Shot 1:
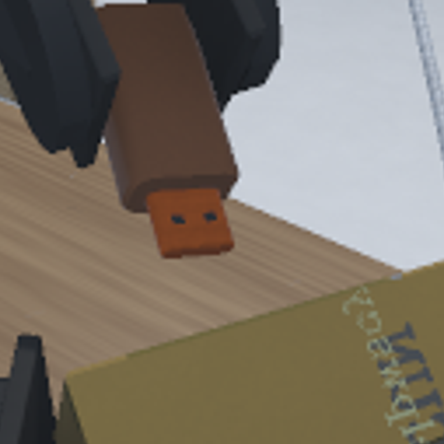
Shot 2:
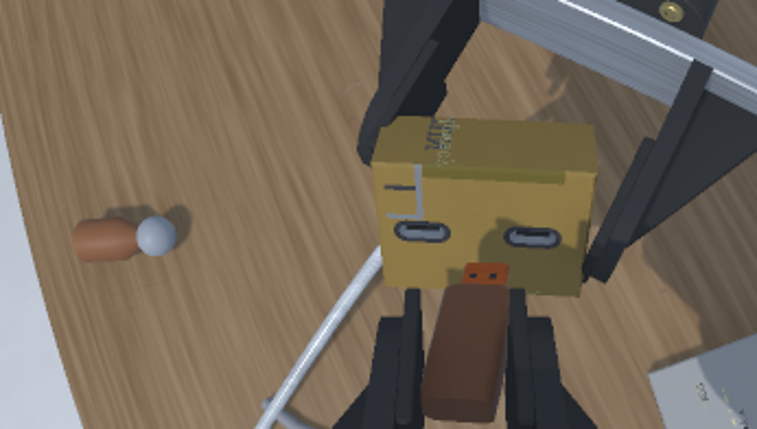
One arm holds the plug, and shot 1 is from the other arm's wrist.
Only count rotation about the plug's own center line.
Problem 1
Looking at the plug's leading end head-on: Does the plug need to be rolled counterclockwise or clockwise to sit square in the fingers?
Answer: counterclockwise
